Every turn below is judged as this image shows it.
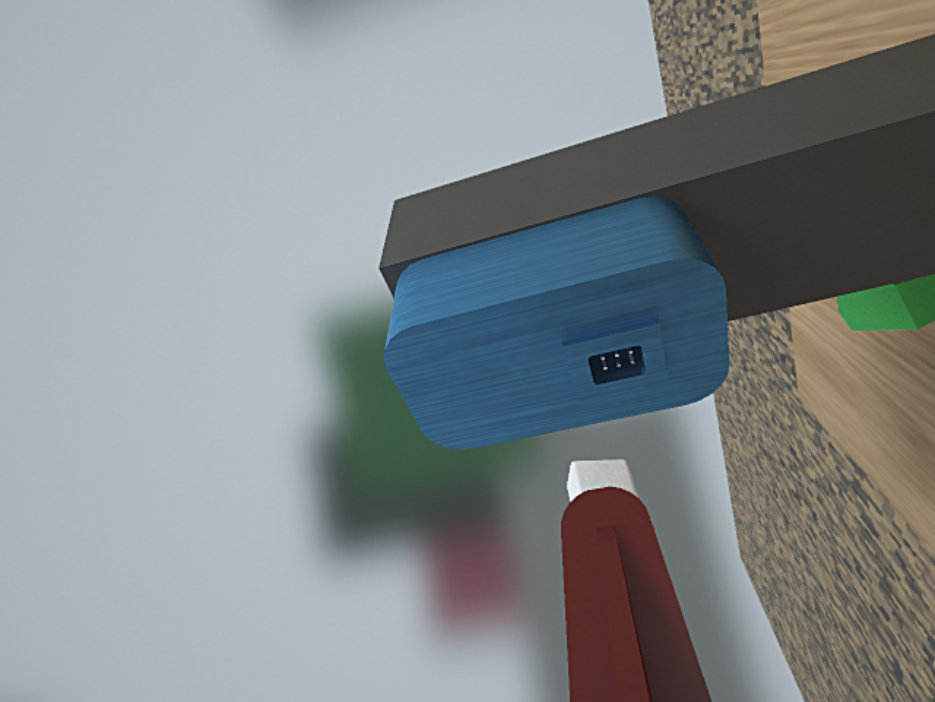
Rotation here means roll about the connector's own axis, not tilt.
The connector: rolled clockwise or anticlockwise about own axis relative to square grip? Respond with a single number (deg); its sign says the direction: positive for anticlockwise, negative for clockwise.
-18.3
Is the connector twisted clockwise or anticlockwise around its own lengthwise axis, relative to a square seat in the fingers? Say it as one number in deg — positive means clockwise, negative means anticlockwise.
+18.3
